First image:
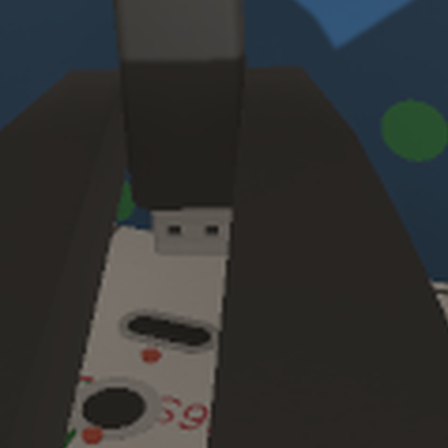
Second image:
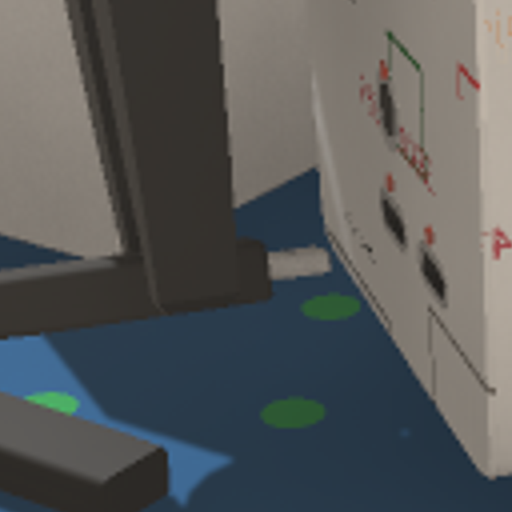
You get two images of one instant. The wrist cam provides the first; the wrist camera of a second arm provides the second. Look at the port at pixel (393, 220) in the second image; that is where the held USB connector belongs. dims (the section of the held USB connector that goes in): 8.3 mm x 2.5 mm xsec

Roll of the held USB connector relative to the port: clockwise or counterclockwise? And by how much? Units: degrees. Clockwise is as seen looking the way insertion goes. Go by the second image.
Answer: 19° counterclockwise
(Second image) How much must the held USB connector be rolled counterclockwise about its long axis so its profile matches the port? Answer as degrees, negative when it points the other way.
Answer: -19
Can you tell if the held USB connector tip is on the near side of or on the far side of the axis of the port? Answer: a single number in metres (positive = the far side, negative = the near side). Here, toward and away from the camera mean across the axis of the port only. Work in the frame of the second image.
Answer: 0.0032
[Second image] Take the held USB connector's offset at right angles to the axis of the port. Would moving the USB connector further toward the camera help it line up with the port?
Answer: Yes
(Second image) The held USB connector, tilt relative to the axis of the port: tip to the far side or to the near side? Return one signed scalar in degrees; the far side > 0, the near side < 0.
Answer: 0
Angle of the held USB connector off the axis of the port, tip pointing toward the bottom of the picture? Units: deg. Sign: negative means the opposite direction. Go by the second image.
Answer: 0
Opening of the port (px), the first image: (169, 331)
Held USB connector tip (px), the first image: (196, 250)
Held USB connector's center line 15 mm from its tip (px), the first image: (187, 122)
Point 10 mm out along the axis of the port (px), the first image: (162, 252)
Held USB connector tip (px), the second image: (323, 258)
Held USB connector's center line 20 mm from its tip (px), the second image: (143, 284)
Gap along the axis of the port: 0.0078 m
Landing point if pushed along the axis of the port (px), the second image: (391, 249)
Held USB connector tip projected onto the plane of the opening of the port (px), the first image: (200, 311)
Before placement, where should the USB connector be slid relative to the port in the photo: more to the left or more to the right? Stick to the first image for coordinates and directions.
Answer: It should be slid more to the left.
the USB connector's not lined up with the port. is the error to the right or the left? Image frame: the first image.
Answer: to the right
